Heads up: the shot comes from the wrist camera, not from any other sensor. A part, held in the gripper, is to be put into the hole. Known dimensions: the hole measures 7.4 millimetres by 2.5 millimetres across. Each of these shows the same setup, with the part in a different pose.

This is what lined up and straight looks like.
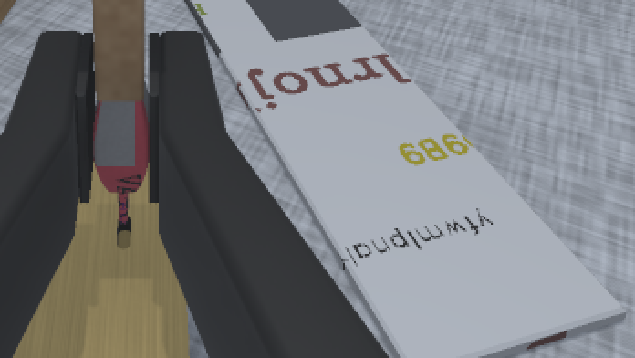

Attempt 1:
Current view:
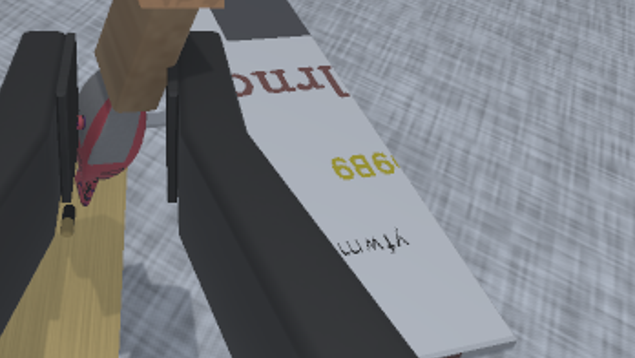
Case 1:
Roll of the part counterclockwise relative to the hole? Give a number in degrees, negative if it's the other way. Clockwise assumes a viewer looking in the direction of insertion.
20
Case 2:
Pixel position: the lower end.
(81,190)

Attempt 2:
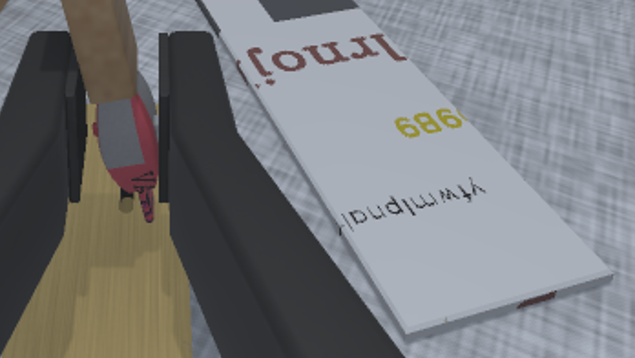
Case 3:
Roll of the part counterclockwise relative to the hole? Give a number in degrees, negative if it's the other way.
0
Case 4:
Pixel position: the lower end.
(150,208)

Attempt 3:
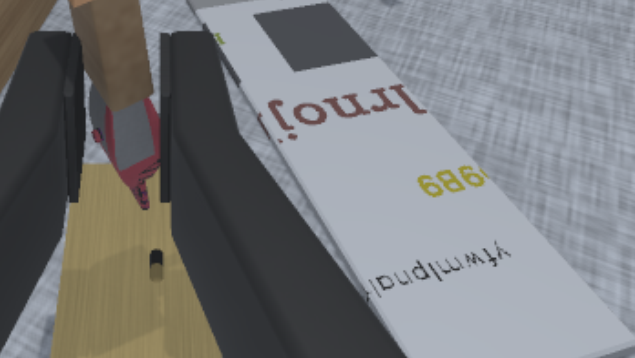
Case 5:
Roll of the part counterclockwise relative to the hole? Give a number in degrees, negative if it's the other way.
27
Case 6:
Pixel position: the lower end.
(139,197)

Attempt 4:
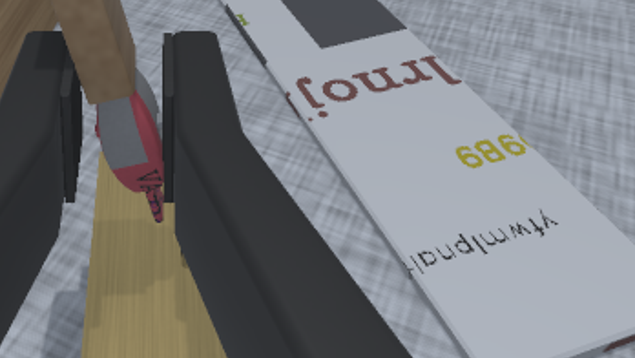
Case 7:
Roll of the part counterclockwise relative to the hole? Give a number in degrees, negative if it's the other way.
0
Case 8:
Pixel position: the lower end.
(159,208)
